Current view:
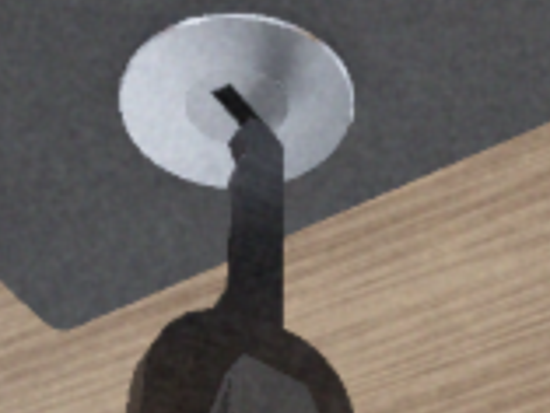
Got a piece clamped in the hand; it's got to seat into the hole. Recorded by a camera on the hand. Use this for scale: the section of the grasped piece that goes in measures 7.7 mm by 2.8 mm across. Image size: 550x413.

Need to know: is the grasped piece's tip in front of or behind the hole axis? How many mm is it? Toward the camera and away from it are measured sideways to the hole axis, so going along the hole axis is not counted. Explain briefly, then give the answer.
Tip at (254,127), hole at (236,106)
Gap along the axis ≈ 0.5 mm
Pushed straight in, it lands at (254,125)
Its miss has a component of 17.2 px away from the viewer
Scale that way ≈ 5.57 px/mm
Offset = 17.2 / 5.57 = 3.1 mm
Answer: behind, 3.1 mm

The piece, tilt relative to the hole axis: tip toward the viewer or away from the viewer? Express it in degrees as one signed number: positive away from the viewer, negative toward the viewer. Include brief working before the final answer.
Tip at (254,127)
30 mm back along its center line: (248,322)
If it were straight, that would be at (233,325)
The difference has a component of 3.3 px toward the viewer
At about 5.93 px/mm, that's 3.3 / 5.93 = 0.6 mm
Its back end leans asin(0.6 / 30) = 1° that way, so its tip points away from the viewer
Answer: +1

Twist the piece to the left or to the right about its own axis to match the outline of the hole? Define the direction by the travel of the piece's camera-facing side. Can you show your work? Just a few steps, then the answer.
Across its tip, its midline runs from (246,124) to (261,130)
Matched to the hole, that would run from (249,122) to (258,132)
So it's rolled about 30° to the left
Answer: right

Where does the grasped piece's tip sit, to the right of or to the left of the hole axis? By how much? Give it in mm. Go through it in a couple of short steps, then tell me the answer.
Tip at (254,127), hole at (236,106)
Gap along the axis ≈ 0.5 mm
Pushed straight in, it lands at (254,125)
Its miss has a component of 19.4 px to the right
Scale that way ≈ 7.56 px/mm
Offset = 19.4 / 7.56 = 2.6 mm
Answer: right, 2.6 mm

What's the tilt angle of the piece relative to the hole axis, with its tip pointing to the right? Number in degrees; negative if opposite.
-3

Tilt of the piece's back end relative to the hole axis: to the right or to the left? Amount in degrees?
right, 3 degrees

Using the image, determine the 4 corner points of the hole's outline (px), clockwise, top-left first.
(210,91), (230,82), (263,121), (243,130)
